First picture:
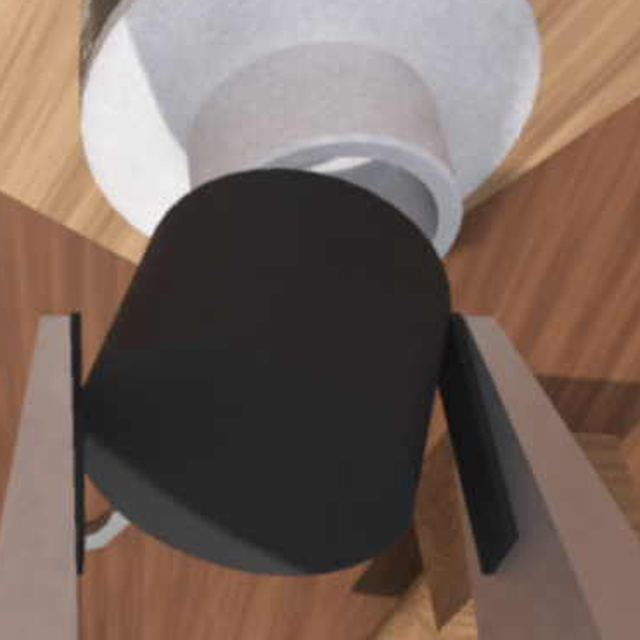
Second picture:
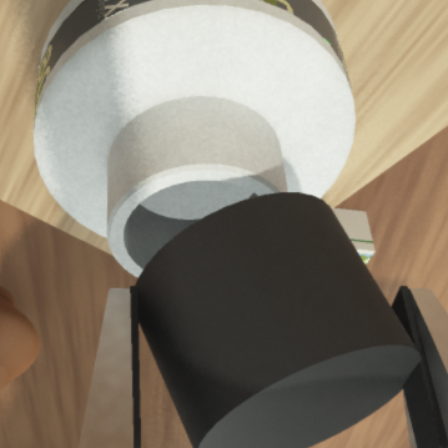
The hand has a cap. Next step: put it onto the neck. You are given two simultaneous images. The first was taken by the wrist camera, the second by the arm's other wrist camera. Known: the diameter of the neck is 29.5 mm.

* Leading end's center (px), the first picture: [292, 293]
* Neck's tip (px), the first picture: [327, 237]
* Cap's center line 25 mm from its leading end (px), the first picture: [238, 461]
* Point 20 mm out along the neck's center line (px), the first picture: [354, 379]
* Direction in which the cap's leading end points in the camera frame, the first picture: [0.34, -0.71, 0.62]
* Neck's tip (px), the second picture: [199, 235]
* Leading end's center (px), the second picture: [233, 266]
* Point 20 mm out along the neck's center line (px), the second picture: [207, 338]
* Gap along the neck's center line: 7.3 mm
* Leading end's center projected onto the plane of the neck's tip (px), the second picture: [229, 230]
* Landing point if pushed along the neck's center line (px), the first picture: [284, 244]

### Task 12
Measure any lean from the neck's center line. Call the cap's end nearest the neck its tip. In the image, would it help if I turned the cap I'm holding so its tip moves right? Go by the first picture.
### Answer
No

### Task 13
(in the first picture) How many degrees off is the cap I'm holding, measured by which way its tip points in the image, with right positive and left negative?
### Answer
17°

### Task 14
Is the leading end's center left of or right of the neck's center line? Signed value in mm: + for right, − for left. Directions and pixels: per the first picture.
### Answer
-4.8

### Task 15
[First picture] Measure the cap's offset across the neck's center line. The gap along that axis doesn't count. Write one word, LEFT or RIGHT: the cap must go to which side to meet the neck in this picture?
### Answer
RIGHT

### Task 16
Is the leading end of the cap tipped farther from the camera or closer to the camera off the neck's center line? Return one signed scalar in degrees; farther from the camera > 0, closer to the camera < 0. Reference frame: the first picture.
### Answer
+11

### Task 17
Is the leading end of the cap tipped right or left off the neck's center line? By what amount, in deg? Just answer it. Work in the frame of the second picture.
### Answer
Left, 19°

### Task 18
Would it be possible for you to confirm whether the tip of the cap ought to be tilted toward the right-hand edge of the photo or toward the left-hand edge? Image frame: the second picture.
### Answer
It ought to be tilted toward the right-hand edge.

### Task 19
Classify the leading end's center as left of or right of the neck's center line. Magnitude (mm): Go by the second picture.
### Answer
Right, 4.8 mm

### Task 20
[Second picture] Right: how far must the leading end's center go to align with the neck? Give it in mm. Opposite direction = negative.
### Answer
-4.8
